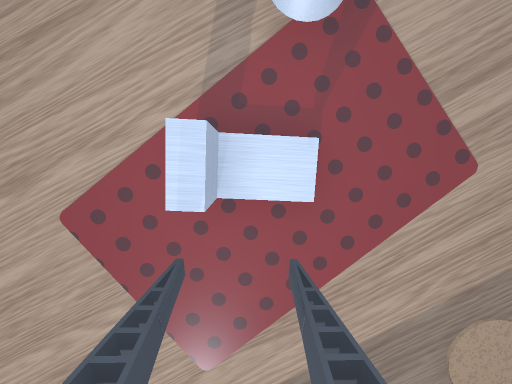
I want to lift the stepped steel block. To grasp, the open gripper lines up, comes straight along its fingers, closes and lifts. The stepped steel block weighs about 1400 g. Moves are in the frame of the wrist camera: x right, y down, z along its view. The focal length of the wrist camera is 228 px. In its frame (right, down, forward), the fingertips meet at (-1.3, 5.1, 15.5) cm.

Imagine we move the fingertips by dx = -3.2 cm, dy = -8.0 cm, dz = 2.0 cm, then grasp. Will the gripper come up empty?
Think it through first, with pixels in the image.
Open fingertips: (150, 153) and (244, 155)
Their height above the table: 3.8 cm
Way in: clear.
The fingers overlap it by 3.9 cm from their tips.
Width at the pads: 2.5 cm
Once gripped, the pads press on it head-on.
Weight: about 1400 g
Center of mass: (230, 166)
The pads can hold that.
Answer: No

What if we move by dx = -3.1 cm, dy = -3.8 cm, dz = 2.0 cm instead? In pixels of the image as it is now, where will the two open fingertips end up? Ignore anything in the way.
(152, 208) and (245, 209)

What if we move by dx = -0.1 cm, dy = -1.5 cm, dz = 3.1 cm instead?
(194, 235) and (281, 236)
